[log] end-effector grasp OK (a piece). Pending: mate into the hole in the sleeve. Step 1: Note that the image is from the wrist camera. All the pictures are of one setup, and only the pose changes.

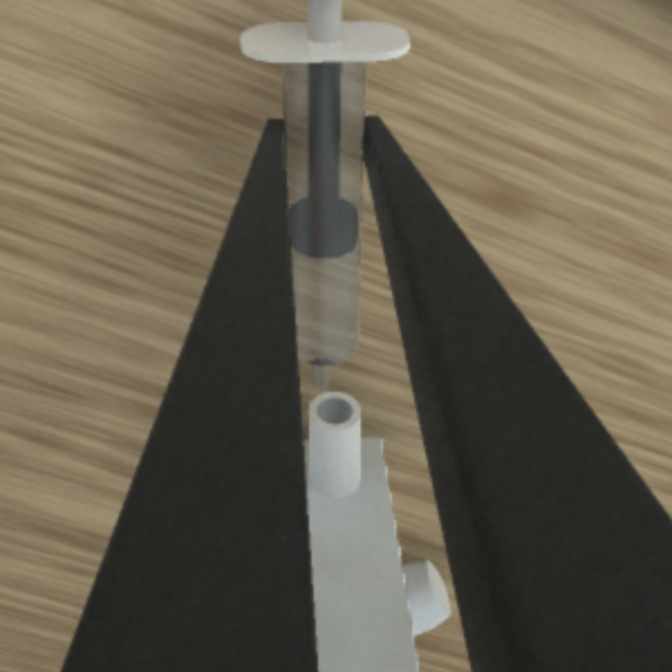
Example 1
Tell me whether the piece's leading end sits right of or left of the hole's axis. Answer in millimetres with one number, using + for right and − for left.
-3.0
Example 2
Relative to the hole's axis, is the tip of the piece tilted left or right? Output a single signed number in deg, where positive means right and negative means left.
-1

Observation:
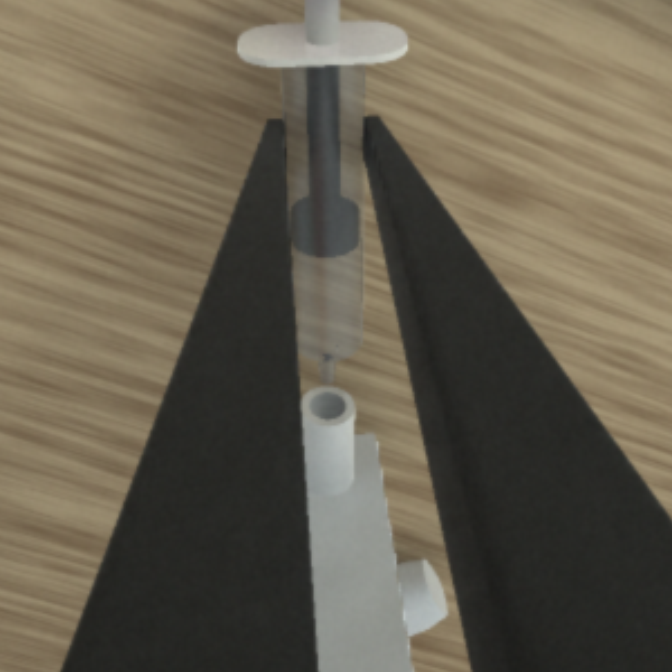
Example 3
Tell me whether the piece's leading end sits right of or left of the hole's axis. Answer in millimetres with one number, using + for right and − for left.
-0.1
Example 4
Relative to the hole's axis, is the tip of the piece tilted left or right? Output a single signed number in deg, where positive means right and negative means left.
1

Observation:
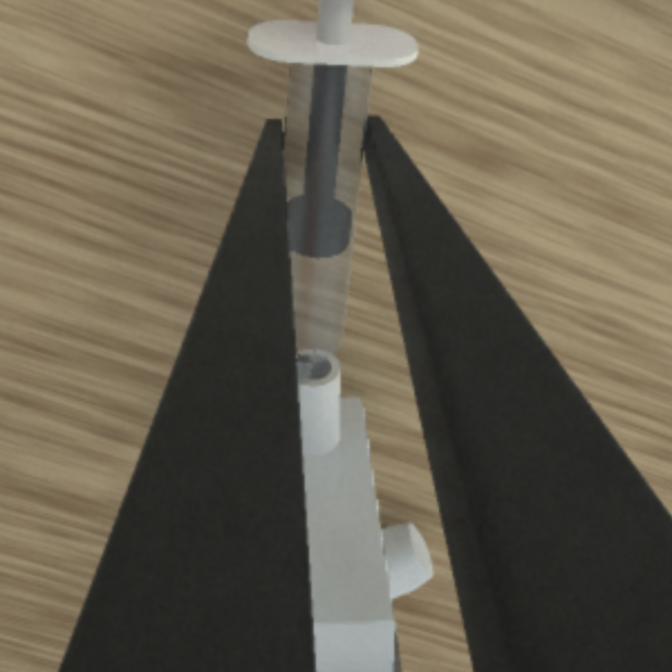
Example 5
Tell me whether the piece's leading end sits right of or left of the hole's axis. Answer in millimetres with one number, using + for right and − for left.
-2.6
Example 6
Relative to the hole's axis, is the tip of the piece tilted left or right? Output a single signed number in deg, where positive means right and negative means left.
-5
